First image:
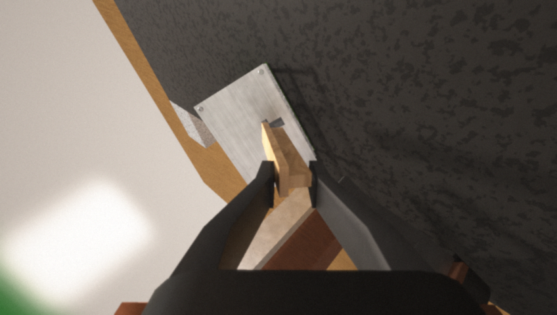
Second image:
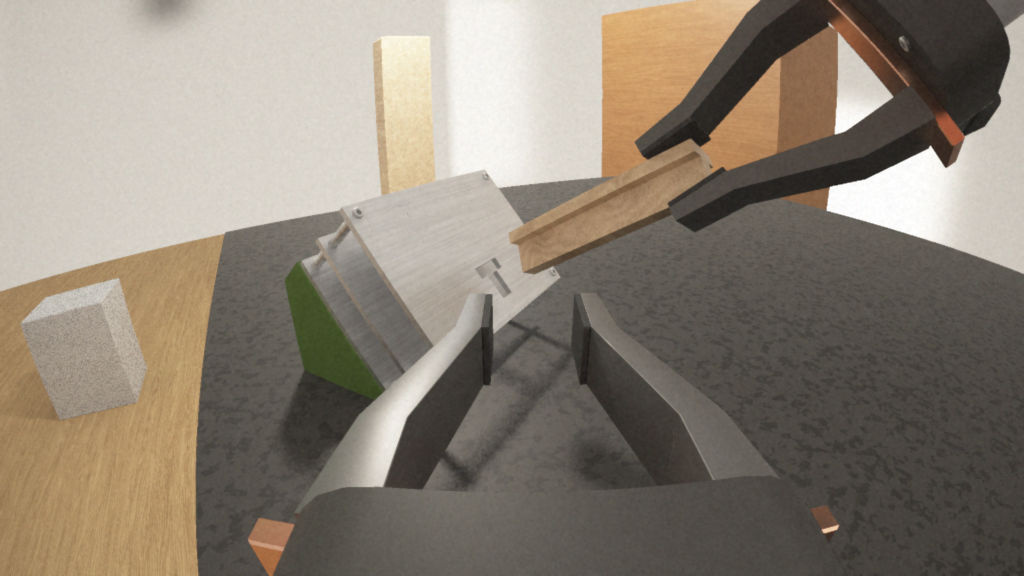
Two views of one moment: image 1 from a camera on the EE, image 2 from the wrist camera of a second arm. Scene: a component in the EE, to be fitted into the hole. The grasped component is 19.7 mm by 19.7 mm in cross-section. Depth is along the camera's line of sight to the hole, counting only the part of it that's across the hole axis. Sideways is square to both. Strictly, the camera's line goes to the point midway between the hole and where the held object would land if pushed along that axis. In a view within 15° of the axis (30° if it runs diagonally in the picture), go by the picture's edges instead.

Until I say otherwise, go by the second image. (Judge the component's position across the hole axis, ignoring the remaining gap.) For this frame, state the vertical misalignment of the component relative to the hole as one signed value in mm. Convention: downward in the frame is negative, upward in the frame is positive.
+2 mm

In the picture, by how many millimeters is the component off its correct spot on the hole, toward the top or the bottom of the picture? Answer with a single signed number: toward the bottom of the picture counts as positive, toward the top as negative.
-2 mm

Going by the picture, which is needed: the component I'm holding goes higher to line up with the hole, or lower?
lower

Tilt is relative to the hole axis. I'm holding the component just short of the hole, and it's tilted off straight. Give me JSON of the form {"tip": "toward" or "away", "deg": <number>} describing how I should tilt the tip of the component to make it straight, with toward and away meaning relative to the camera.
{"tip": "toward", "deg": 6}

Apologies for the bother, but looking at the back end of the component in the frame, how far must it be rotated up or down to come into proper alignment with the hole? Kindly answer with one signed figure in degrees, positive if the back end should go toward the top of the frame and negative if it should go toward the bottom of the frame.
+8°

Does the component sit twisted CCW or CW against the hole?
It sits twisted 29° CW.

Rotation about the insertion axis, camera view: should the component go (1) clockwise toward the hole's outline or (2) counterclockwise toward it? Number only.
2
